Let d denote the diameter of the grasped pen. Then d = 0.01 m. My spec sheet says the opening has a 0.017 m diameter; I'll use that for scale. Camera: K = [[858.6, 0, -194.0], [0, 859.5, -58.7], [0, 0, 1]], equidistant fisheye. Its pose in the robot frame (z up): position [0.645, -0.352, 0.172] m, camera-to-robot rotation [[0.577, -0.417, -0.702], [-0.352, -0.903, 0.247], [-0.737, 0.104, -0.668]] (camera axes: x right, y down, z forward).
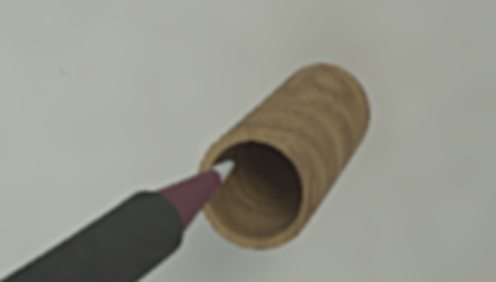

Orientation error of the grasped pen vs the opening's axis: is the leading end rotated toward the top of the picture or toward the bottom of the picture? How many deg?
Up, 6°

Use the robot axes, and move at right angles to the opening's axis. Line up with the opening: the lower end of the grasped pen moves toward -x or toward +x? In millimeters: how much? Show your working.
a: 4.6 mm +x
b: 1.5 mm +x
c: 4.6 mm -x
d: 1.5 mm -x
Move to the right ≈ 2.4 mm, along [0.85, -0.52, 0.00]
Move toward the bottom of the picture ≈ 6.8 mm, along [-0.52, -0.85, 0.00]
x: 2.4 × 0.85 + 6.8 × -0.52 = -1.5 mm
=> d

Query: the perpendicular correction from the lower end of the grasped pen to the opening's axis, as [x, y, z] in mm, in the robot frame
[-1.5, -7.0, 0.0]

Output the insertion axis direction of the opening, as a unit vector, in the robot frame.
[0.00, 0.00, -1.00]

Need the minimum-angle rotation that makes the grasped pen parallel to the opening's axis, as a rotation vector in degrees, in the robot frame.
[-1, 10, 0]

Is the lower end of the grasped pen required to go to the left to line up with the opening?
No

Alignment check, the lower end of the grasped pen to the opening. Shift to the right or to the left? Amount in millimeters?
Right, 2.4 mm

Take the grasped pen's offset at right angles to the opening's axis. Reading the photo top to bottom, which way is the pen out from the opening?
Toward the top

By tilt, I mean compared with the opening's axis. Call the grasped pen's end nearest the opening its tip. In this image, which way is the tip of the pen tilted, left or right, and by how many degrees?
Right, 8 degrees

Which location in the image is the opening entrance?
[253, 191]

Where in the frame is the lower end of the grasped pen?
[230, 164]

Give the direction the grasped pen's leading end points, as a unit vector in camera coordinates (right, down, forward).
[0.82, -0.19, 0.54]

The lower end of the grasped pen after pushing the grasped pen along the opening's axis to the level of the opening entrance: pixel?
[247, 148]
